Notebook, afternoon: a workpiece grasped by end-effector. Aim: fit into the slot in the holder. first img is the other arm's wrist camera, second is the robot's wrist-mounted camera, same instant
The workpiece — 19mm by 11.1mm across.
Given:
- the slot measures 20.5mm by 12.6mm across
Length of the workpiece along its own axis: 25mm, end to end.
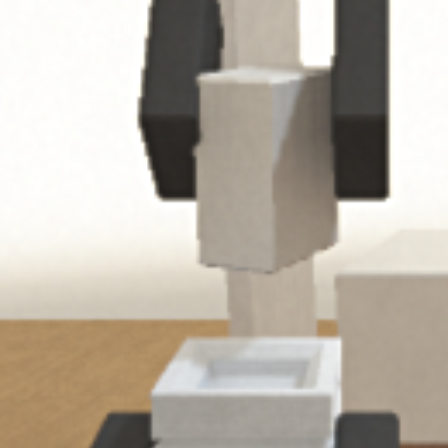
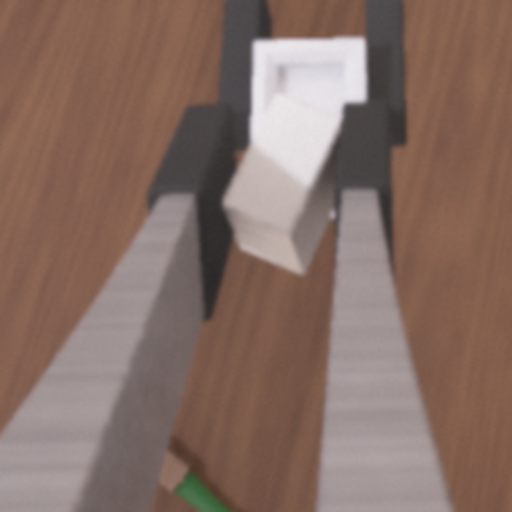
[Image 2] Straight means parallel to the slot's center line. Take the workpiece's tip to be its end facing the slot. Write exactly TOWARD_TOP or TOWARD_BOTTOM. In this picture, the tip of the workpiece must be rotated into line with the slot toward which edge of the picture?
TOWARD_TOP
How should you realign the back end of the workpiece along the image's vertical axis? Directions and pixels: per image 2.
Tilt it down
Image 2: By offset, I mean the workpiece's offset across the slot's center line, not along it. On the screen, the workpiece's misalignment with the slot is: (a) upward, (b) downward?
(b) downward
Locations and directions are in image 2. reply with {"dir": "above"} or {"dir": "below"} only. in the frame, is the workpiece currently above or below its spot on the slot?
{"dir": "below"}
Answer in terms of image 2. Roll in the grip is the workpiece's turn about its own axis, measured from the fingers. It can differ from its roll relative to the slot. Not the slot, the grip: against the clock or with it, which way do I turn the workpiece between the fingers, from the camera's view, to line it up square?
against
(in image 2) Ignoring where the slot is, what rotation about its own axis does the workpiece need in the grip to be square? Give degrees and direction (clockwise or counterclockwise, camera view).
24° counterclockwise
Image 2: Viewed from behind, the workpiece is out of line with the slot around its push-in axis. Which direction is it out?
Clockwise
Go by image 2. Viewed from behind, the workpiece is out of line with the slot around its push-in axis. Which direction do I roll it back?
Counterclockwise
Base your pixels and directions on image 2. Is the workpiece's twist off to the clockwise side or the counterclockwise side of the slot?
clockwise
